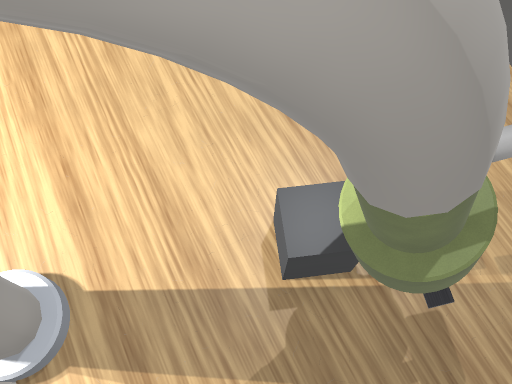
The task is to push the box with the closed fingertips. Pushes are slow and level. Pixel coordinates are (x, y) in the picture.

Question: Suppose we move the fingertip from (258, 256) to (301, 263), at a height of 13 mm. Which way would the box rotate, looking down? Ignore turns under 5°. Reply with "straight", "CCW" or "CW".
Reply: CCW
